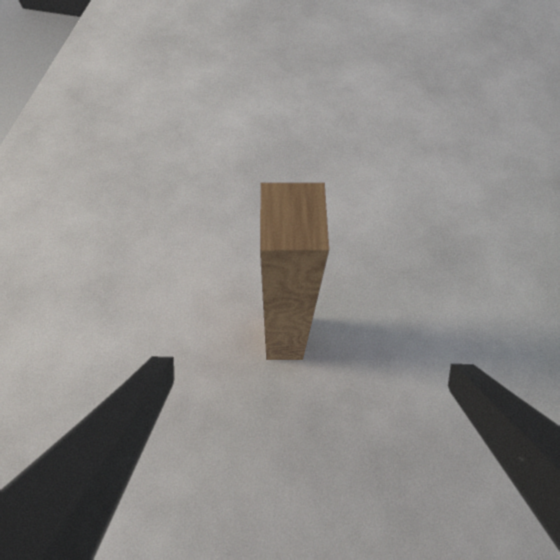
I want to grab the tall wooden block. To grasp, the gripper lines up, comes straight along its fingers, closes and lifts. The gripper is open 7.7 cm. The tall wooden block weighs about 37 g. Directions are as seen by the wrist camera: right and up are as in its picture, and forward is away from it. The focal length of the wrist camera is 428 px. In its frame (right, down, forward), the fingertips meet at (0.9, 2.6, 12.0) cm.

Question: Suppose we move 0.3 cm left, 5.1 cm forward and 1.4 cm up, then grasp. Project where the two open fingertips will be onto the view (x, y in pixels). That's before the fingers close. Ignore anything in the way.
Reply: (197, 307) and (390, 312)

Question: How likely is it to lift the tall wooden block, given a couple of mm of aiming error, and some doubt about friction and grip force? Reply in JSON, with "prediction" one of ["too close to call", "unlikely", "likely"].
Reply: {"prediction": "likely"}

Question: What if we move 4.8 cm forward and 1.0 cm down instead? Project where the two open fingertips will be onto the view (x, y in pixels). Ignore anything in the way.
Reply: (204, 369) and (400, 374)

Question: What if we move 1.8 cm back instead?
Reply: (155, 383) and (480, 391)

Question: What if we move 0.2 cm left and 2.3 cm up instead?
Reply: (166, 286) and (441, 293)

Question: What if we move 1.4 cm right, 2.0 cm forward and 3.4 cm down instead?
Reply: (233, 459) and (469, 464)

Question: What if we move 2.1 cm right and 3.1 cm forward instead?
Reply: (254, 350) and (472, 355)

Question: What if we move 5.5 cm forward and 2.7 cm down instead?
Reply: (207, 405) and (396, 410)
